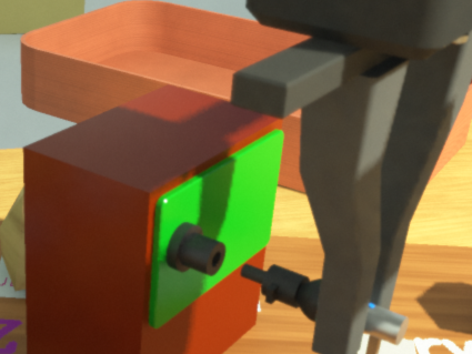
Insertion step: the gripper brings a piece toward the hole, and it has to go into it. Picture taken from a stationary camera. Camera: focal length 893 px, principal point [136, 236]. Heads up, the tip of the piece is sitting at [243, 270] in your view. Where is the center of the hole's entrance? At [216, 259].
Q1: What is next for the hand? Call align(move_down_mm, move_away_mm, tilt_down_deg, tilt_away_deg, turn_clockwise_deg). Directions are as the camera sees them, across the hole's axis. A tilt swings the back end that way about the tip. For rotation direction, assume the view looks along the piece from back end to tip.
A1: align(0.0, 0.0, 0, 0, 0)
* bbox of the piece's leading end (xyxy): [240, 263, 247, 276]
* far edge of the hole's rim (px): [219, 260]
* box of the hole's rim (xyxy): [212, 251, 220, 266]
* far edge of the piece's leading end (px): [246, 271]
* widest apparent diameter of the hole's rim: 16 px
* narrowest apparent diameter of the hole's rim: 7 px
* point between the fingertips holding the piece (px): [350, 333]
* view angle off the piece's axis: 67 deg
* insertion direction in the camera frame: [-0.81, -0.32, 0.50]
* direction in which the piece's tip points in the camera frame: [-0.81, -0.32, 0.50]
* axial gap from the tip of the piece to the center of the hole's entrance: 9 mm
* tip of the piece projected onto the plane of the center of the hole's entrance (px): [216, 259]
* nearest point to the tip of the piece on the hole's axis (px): [243, 270]
